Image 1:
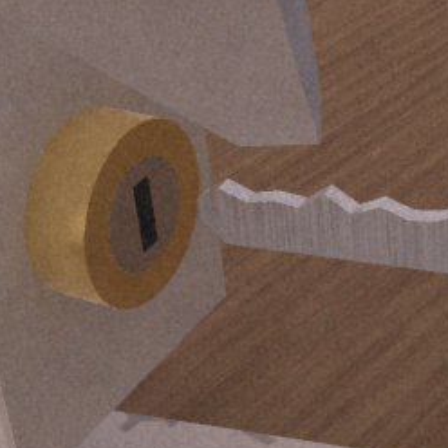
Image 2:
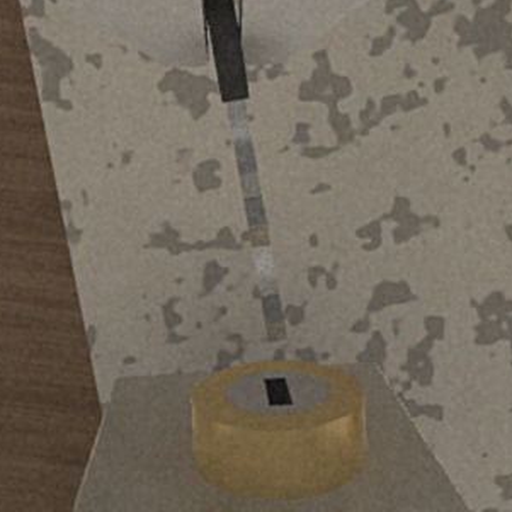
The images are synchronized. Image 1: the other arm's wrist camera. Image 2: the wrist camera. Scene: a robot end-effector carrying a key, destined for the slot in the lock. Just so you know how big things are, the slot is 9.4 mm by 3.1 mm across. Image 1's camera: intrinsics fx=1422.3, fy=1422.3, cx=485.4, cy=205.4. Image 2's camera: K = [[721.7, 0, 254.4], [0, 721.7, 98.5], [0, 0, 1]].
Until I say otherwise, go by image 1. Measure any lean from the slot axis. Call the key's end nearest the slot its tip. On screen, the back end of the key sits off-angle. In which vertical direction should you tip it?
Down
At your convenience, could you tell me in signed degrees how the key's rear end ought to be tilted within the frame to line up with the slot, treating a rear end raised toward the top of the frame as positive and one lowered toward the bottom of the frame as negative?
-5°
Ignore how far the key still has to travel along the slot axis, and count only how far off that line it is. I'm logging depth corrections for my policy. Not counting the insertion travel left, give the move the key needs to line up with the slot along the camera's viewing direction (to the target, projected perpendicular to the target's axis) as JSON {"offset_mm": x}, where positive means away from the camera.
{"offset_mm": 1.9}
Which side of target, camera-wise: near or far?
Near.
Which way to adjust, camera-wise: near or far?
Far.
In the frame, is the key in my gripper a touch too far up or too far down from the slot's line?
up
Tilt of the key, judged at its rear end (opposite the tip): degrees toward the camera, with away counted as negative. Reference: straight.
-6°
